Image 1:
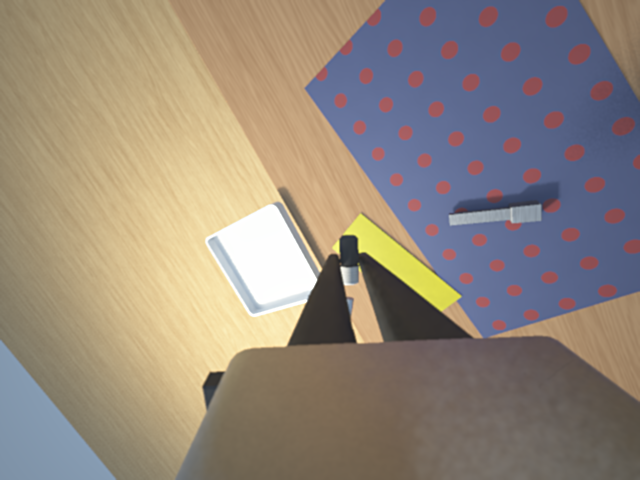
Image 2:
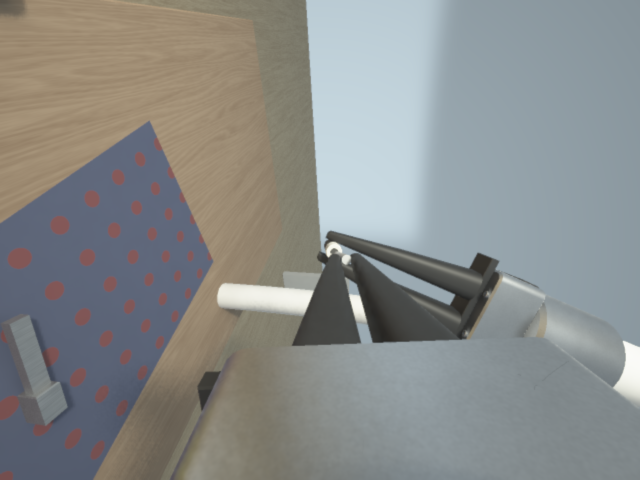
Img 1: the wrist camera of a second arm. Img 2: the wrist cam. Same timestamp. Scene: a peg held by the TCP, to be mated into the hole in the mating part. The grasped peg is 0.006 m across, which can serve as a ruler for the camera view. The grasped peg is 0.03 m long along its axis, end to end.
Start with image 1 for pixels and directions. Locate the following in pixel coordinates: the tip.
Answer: (349, 298)
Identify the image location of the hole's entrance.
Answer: (349, 282)
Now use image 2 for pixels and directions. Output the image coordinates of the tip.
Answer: (337, 255)
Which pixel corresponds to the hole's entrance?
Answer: (334, 252)
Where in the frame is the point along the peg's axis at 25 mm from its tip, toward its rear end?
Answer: (344, 258)
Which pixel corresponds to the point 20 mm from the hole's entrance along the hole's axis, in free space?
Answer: (337, 258)
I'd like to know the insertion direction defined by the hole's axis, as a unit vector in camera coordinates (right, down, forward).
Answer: [-0.05, -0.17, 0.98]
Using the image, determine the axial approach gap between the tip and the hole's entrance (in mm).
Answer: 10 mm
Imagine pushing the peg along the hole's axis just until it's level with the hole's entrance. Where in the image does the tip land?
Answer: (336, 252)
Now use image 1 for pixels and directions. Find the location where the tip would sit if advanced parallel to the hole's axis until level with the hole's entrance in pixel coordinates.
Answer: (349, 282)
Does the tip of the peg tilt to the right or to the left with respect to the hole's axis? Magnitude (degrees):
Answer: Right, 9 degrees
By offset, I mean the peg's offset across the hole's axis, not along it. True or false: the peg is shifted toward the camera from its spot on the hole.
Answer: True
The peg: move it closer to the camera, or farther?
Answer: Farther
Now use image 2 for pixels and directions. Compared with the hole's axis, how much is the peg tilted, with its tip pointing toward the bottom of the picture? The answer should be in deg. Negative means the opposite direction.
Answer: 7
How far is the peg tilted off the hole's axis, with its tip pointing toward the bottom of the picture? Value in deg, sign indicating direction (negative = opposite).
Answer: 7
